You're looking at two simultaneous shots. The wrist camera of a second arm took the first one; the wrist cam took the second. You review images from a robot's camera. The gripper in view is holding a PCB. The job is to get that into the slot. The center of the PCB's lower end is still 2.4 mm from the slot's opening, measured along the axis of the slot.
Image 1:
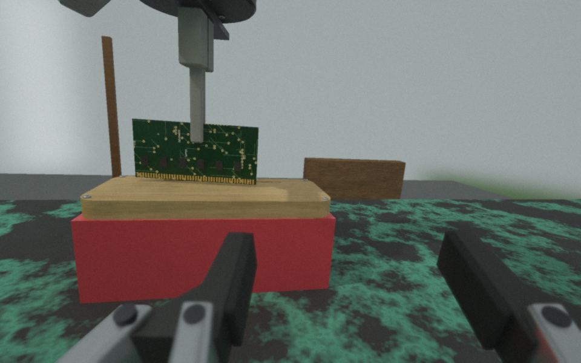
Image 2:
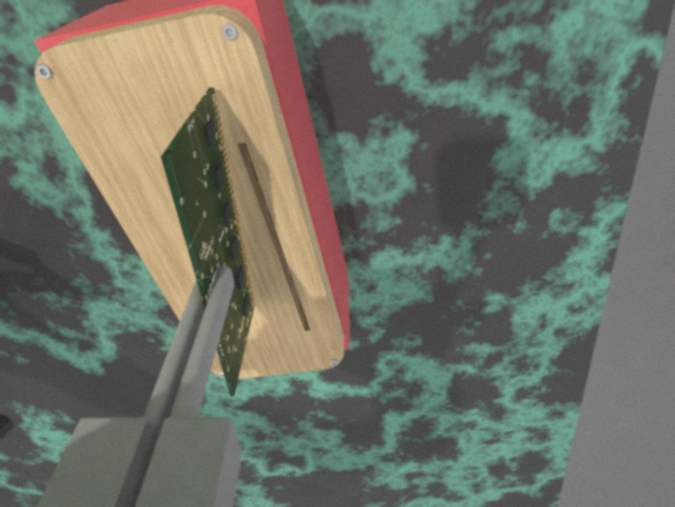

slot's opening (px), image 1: (224, 181)
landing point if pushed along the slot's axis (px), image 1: (196, 183)
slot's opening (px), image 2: (280, 252)
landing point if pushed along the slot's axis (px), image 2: (237, 212)
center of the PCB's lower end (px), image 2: (236, 216)

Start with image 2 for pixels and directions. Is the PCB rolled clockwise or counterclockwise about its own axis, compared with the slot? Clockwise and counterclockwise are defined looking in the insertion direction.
clockwise

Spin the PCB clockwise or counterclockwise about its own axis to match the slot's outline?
counterclockwise
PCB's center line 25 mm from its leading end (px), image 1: (196, 148)
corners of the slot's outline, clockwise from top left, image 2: (238, 146), (246, 145), (310, 328), (304, 329)
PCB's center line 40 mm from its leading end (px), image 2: (209, 294)
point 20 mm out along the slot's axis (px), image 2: (273, 287)

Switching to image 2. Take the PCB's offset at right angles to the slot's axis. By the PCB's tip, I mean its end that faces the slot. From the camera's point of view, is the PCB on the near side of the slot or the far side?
The near side.
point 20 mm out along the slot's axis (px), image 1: (224, 157)

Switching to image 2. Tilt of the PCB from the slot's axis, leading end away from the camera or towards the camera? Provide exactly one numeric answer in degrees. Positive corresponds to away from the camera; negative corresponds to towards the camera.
0
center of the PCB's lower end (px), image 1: (196, 180)
